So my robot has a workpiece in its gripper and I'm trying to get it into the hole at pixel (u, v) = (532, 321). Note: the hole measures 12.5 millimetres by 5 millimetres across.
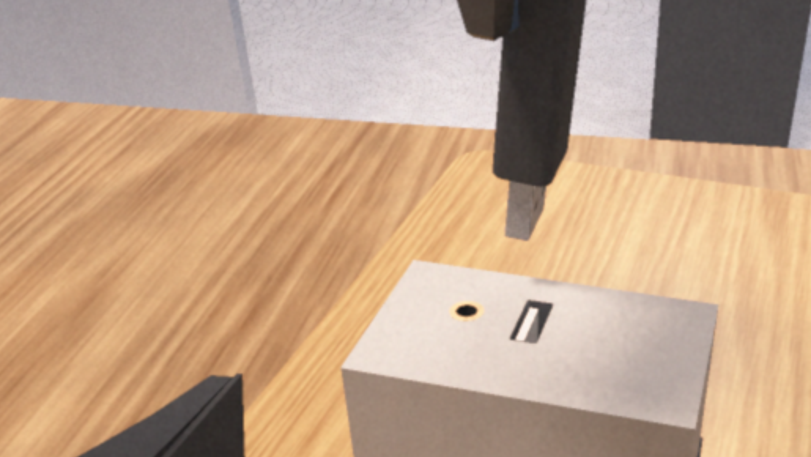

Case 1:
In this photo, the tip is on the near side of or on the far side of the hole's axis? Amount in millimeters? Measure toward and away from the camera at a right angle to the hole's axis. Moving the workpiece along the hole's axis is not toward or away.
far side, 16 mm

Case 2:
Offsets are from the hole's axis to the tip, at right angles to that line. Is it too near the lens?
No

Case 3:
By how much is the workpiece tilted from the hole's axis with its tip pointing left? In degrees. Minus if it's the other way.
5

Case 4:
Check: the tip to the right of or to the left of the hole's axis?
left

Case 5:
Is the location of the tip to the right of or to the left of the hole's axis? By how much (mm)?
left, 1 mm

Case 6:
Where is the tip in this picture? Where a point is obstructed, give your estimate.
[524, 223]

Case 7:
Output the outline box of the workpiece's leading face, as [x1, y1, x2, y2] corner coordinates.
[503, 205, 544, 242]

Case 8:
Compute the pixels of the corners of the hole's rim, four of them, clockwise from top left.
[527, 299], [554, 303], [536, 344], [508, 339]

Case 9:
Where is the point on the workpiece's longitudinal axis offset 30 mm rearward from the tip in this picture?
[540, 64]

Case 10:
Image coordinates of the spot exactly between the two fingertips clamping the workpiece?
[538, 10]

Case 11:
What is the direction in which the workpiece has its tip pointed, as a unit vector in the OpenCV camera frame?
[-0.09, 0.80, 0.59]

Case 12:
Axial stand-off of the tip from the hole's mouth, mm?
10 mm

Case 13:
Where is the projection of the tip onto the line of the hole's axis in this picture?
[532, 270]

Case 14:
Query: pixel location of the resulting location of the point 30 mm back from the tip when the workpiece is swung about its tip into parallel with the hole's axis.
[523, 62]

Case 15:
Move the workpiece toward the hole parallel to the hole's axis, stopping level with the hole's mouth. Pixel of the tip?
[524, 271]
